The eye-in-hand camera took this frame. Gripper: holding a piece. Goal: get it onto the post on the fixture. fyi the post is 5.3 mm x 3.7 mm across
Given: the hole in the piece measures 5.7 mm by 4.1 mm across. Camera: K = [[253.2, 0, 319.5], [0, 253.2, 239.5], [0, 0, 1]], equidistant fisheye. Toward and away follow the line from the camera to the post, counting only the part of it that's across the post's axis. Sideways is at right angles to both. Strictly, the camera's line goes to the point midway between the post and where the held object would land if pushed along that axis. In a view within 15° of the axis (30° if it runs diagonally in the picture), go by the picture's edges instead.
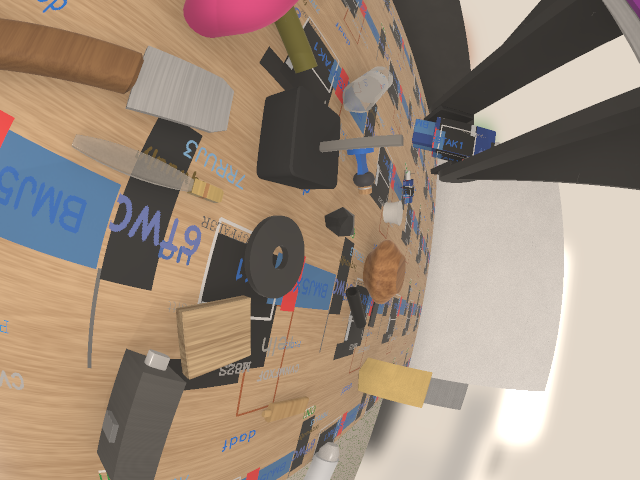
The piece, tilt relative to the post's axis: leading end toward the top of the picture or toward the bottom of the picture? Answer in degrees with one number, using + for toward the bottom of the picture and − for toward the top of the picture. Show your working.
Leading end at [414, 133]
30 mm back along its center line: [478, 148]
If it were straight, that would be at [479, 132]
The difference has a component of 15.9 px toward the bottom of the picture
At about 2.25 px/mm, that's 15.9 / 2.25 = 7.1 mm
Its back end leans asin(7.1 / 30) = 14° that way, so its leading end points toward the top of the picture
Answer: -14

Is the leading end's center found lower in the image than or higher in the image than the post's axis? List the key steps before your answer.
Leading end at [414, 133], post at [402, 140]
Gap along the axis ≈ 6.4 mm
Pushed straight on, it lands at [401, 133]
Its miss has a component of 6.5 px toward the top of the picture
Scale that way ≈ 2.09 px/mm
Offset = 6.5 / 2.09 = 3.1 mm
Answer: higher

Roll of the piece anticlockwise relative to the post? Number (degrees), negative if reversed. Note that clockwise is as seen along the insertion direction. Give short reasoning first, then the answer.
Across its leading end, its midline runs from [412, 144] to [416, 122]
Matched to the post, that would run from [412, 144] to [416, 122]
So it's rolled about 0°
Answer: 0

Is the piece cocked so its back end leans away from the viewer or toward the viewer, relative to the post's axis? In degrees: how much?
3 degrees away

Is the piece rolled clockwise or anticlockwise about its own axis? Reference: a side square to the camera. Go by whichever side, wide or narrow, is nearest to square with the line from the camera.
clockwise

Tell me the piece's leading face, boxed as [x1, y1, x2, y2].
[411, 118, 417, 147]

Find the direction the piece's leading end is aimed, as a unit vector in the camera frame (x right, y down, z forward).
[-0.88, -0.28, 0.38]
